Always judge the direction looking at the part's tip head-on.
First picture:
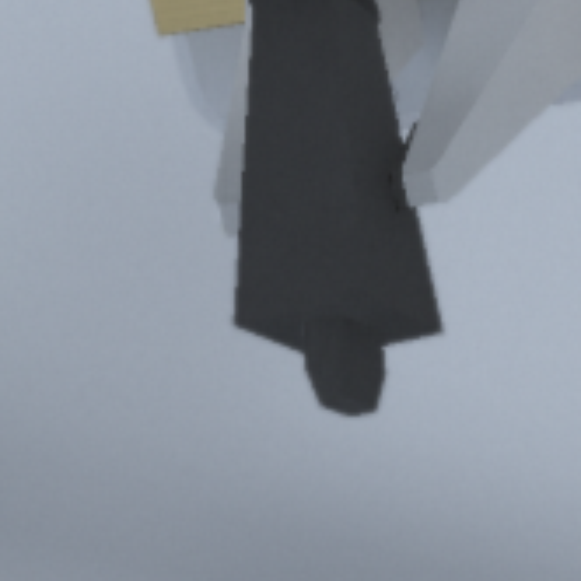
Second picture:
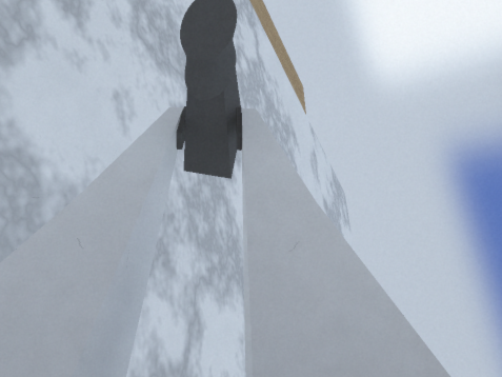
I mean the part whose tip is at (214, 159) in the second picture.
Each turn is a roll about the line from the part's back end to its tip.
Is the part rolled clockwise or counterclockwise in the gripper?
counterclockwise
